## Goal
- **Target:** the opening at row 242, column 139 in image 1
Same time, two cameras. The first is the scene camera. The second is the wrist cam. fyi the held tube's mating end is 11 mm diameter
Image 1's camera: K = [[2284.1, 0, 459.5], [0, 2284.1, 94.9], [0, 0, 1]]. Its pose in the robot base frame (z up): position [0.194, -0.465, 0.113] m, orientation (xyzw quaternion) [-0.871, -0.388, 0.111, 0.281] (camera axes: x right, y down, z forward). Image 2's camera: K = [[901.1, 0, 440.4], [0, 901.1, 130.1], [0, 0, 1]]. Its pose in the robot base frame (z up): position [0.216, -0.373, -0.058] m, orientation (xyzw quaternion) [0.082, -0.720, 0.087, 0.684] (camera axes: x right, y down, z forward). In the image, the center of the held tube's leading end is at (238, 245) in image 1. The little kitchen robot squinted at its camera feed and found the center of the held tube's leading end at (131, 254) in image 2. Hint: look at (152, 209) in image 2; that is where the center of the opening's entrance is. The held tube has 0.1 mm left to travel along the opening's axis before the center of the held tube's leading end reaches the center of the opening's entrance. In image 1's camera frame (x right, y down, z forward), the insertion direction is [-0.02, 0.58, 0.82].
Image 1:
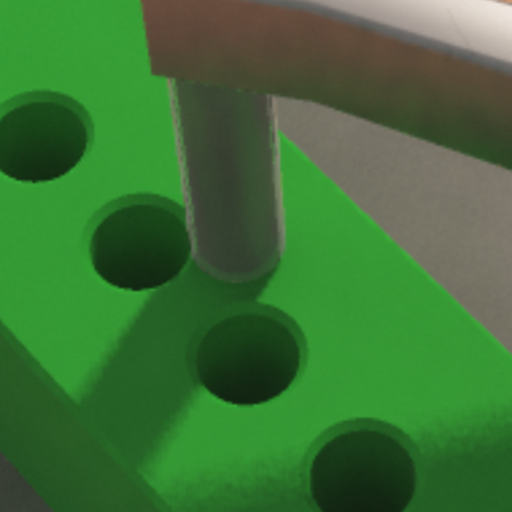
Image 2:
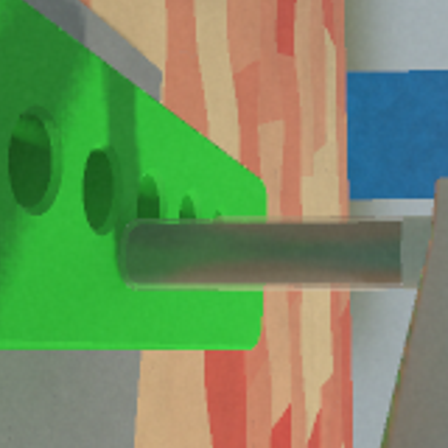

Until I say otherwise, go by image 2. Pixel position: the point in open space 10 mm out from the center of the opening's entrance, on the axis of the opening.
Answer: (212, 208)
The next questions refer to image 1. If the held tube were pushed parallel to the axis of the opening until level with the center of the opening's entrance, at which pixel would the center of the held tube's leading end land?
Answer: (238, 246)
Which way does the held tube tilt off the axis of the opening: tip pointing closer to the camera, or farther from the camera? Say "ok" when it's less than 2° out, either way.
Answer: ok
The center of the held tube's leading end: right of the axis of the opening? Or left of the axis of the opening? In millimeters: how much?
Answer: 11 mm right
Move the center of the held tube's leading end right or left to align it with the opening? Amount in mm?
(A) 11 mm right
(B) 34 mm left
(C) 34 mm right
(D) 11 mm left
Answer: D
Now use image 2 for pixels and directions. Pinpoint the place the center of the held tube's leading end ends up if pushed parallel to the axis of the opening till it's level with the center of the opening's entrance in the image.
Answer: (130, 254)
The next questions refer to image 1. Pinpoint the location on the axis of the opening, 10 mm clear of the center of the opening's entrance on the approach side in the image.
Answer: (130, 195)
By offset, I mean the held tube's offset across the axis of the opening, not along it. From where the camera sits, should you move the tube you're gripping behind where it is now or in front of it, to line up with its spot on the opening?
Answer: Behind
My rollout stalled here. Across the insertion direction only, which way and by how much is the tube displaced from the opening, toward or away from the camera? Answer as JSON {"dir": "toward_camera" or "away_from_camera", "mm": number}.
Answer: {"dir": "toward_camera", "mm": 2}
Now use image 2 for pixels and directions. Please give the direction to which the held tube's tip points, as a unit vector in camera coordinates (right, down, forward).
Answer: [-1.00, 0.01, 0.05]
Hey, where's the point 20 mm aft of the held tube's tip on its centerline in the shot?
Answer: (259, 253)
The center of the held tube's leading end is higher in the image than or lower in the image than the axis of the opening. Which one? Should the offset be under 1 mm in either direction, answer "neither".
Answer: Lower
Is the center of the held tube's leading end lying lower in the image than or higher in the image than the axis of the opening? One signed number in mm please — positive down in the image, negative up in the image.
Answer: 7
